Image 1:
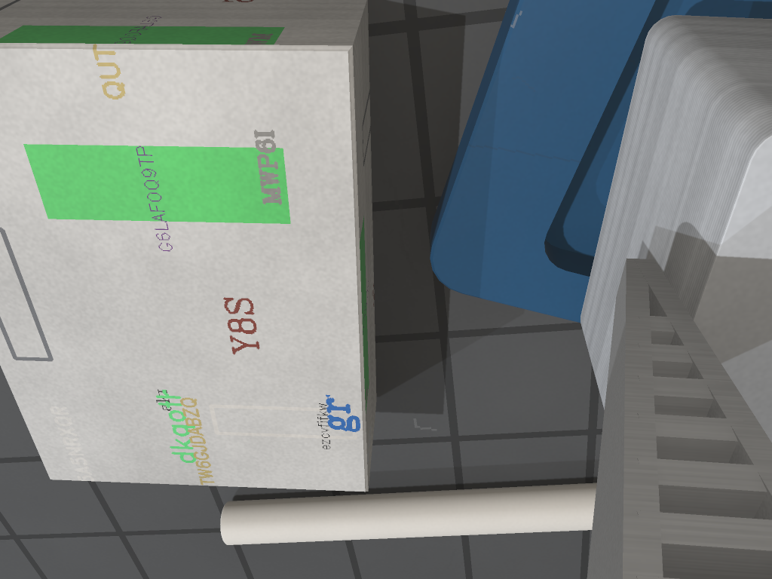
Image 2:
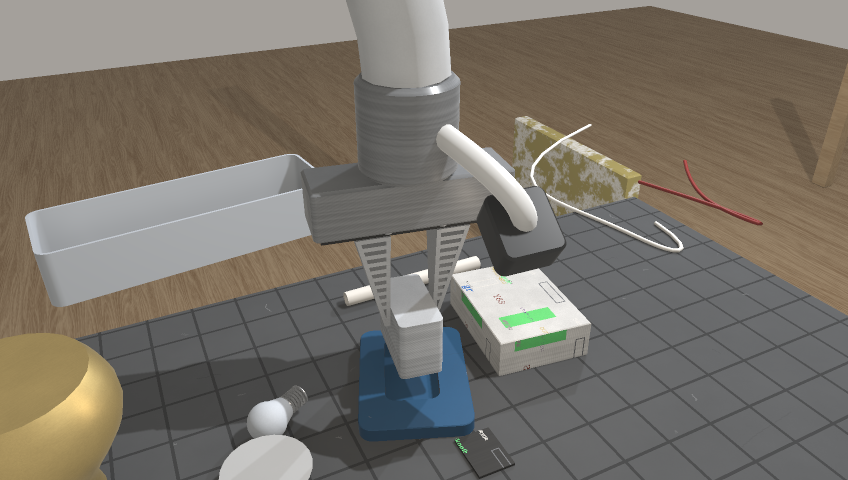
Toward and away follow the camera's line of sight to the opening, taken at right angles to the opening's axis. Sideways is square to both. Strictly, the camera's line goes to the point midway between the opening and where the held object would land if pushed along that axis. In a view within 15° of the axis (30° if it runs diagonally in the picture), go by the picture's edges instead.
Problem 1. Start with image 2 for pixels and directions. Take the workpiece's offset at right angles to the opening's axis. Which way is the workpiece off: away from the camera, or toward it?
away
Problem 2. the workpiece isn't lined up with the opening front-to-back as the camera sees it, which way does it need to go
forward, toward the camera
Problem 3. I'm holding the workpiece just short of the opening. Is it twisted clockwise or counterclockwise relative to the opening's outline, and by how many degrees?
Counterclockwise, 13.2 degrees.
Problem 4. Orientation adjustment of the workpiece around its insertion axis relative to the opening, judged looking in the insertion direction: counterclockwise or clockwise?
clockwise
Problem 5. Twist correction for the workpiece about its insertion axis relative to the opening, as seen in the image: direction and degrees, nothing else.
clockwise 13.2°
